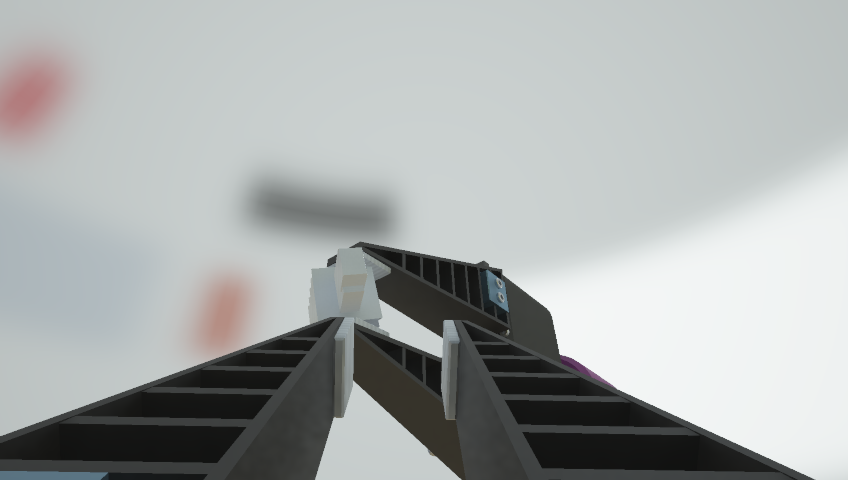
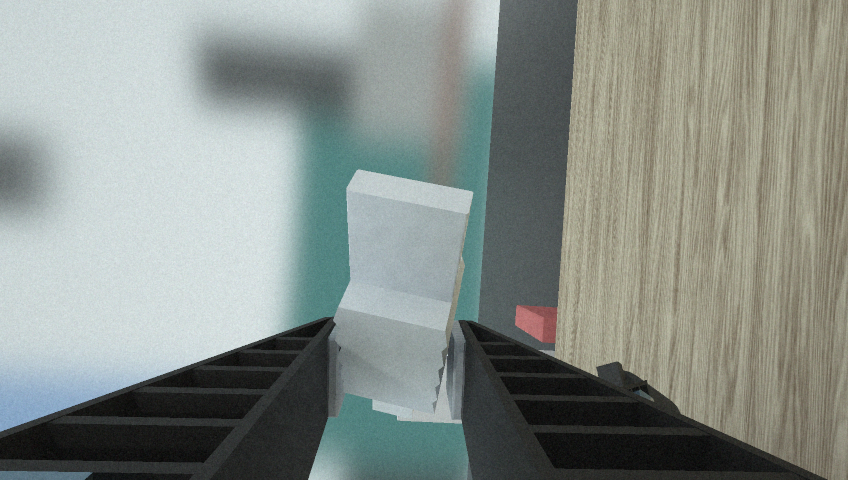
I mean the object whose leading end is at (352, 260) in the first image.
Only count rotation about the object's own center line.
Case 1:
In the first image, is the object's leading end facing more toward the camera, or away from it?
Toward

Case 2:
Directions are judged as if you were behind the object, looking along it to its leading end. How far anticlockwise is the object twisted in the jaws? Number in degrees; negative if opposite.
-12

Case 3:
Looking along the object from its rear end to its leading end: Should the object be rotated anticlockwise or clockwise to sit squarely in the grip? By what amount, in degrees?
12° anticlockwise
